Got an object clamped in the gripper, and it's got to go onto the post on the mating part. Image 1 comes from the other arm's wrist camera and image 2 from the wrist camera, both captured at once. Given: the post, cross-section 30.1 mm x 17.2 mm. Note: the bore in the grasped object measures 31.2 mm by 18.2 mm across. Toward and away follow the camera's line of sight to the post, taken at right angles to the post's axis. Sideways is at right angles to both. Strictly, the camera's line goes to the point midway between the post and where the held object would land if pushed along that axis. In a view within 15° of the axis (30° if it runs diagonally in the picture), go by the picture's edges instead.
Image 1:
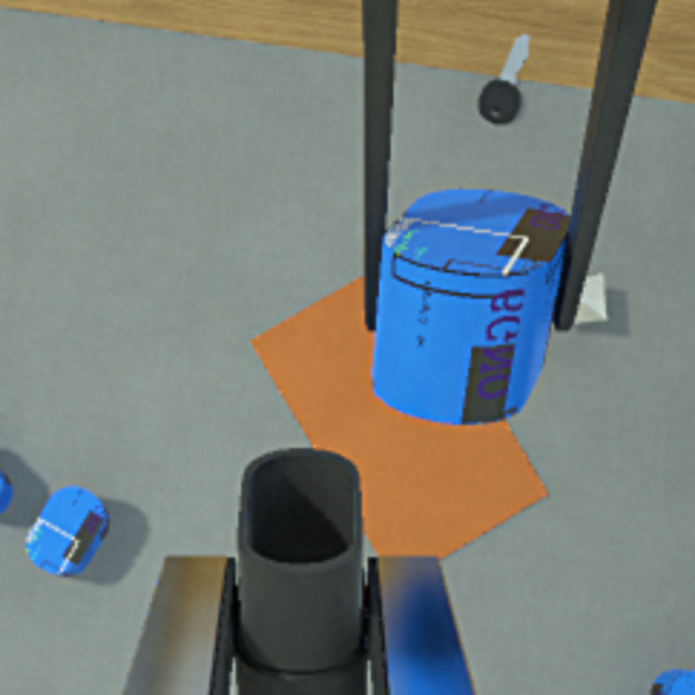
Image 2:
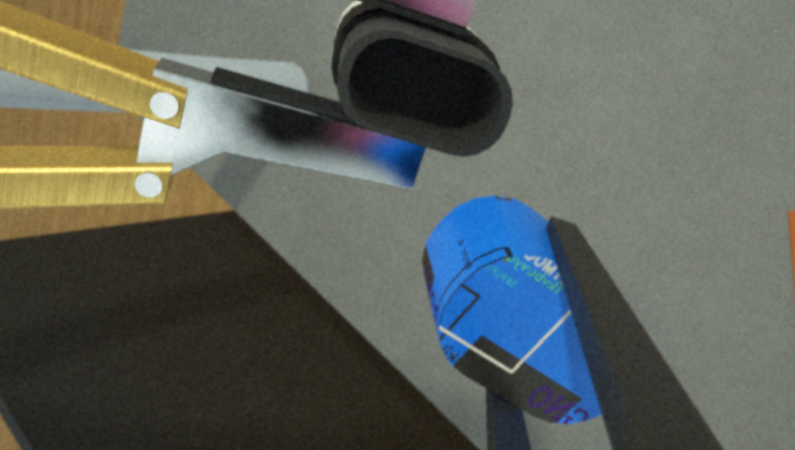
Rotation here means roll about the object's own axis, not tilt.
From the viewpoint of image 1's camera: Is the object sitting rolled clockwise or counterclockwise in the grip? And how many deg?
clockwise, 20°

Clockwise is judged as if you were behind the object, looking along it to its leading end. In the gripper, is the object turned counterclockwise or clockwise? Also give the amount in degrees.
clockwise, 20°

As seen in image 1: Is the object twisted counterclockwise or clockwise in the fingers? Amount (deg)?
clockwise, 20°

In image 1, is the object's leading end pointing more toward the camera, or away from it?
away
